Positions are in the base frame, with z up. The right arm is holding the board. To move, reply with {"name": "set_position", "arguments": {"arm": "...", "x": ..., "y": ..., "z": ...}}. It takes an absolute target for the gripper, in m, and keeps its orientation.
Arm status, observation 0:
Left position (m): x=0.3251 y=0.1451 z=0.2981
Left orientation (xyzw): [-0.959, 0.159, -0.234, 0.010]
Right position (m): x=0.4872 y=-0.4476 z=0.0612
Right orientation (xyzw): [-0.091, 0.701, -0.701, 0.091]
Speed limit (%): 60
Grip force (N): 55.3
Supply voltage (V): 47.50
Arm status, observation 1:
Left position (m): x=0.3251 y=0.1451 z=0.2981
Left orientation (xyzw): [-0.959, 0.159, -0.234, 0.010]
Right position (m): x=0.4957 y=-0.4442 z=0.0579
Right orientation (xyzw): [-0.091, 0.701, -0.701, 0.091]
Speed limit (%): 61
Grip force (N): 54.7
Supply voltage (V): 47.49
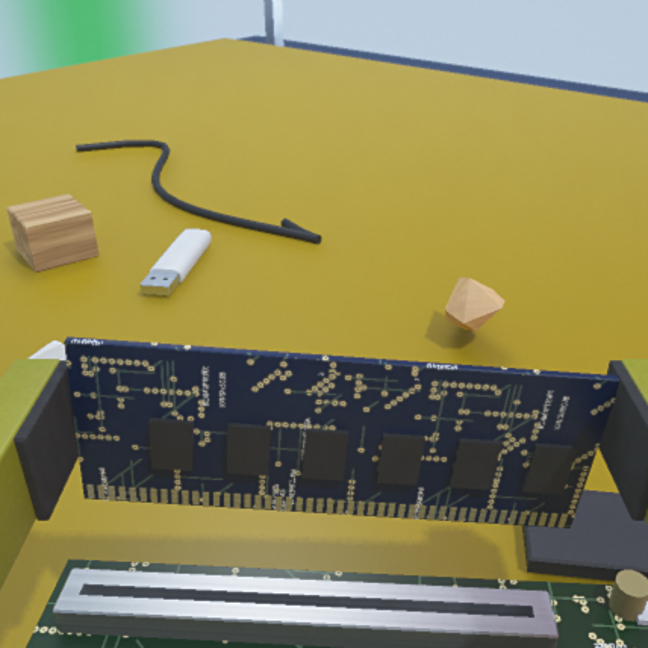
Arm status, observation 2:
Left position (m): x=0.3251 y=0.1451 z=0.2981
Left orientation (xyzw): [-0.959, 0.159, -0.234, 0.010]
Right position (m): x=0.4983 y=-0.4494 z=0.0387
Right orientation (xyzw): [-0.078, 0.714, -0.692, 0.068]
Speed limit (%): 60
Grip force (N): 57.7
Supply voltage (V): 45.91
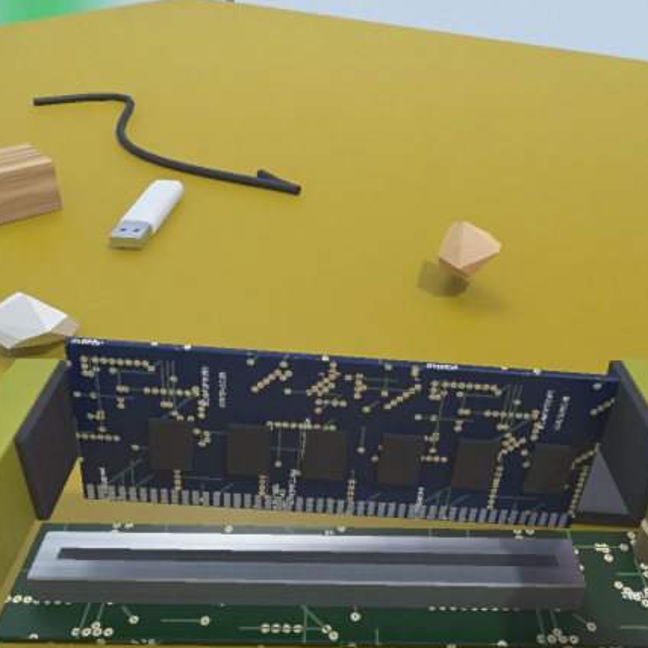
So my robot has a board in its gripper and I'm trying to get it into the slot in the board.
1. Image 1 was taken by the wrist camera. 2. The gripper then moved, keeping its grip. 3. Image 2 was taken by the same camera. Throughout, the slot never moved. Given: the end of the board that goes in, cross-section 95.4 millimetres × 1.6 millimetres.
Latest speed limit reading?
60%

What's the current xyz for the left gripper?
x=0.3251 y=0.1451 z=0.2981

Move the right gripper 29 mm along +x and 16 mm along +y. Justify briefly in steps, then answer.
Now at x=0.4983 y=-0.4494 z=0.0387
Move by x=0.0290 y=0.0160 z=0.0000
x: 0.4983 + 0.0290 = 0.5273
y: -0.4494 + 0.0160 = -0.4334
z: 0.0387 + 0.0000 = 0.0387
Answer: {"name": "set_position", "arguments": {"arm": "right", "x": 0.5273, "y": -0.4334, "z": 0.0387}}
